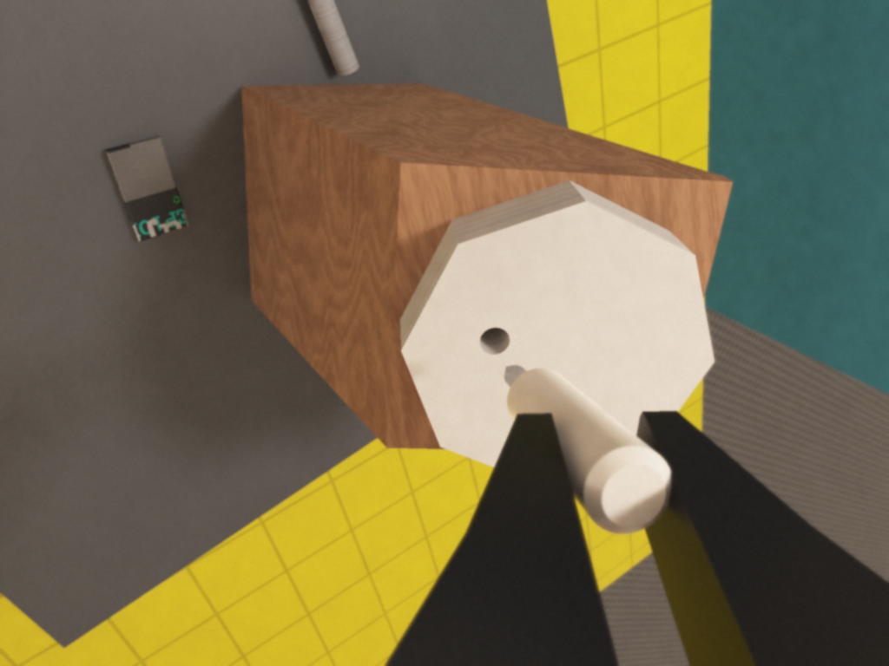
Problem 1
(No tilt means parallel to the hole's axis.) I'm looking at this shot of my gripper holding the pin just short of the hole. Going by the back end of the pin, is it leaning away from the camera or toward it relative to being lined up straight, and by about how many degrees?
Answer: Toward the camera, 13°

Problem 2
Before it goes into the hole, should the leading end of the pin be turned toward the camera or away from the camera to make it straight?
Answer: toward

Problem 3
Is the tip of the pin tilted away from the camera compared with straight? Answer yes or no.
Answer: yes

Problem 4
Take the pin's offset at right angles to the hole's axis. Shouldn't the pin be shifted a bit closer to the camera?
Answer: No

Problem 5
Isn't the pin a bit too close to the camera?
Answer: Yes

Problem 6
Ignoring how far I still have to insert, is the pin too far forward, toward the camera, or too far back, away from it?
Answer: It's too far forward.

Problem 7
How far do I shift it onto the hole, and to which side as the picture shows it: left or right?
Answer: 1 mm to the left

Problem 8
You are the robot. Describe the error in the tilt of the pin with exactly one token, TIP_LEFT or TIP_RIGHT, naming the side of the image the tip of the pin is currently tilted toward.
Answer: TIP_LEFT
